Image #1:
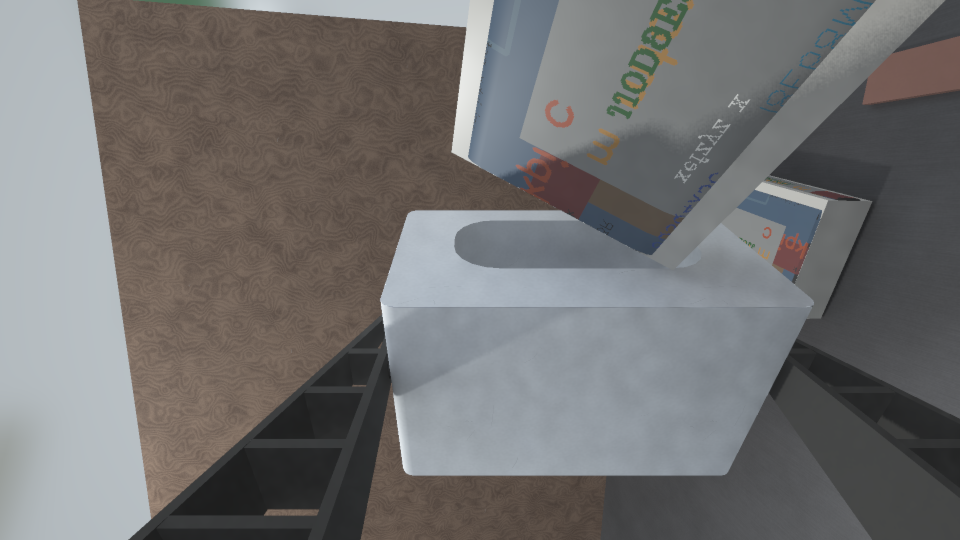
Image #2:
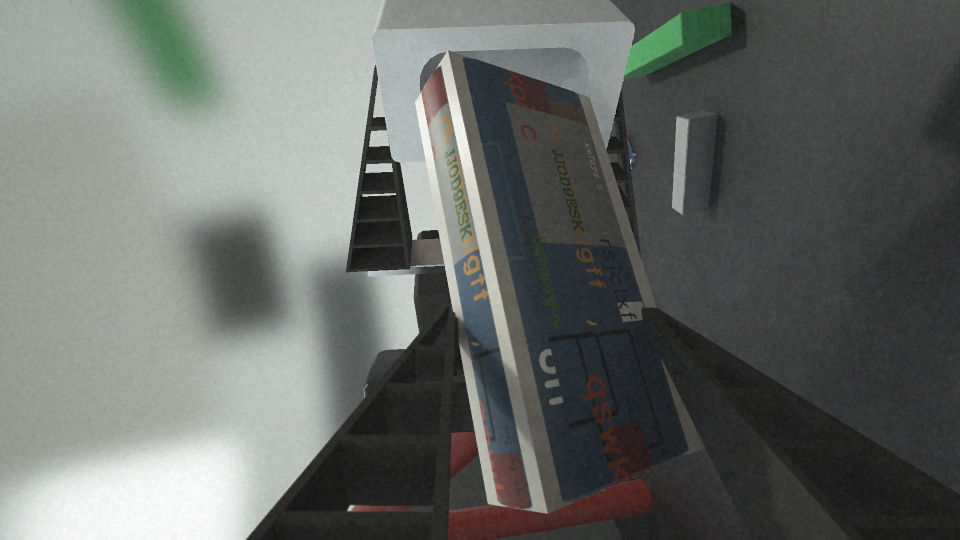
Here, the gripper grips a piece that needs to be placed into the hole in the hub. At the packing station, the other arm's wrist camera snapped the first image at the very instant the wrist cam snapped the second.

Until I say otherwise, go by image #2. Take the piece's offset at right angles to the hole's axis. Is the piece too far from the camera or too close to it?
Too close to the camera, by 3 mm.

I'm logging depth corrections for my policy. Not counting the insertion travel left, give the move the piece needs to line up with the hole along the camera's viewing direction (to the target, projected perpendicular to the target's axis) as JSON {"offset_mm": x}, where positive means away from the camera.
{"offset_mm": 3}

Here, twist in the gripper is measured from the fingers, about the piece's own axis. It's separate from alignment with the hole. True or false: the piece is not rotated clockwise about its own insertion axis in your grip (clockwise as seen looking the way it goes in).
False

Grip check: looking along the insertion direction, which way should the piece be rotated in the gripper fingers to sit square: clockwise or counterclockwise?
Counterclockwise

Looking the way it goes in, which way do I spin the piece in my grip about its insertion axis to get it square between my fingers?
Counterclockwise

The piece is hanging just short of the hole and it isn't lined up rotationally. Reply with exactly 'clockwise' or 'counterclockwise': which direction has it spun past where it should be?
clockwise

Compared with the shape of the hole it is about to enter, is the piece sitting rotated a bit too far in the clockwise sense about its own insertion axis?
Yes

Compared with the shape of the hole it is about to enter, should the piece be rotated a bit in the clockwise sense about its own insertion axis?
No

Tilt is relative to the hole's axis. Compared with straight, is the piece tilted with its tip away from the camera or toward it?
It's tilted with its tip toward the camera.

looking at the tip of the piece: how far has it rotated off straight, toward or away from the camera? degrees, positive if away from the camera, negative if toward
-28.0°

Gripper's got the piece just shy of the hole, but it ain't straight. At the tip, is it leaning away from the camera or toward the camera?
Toward
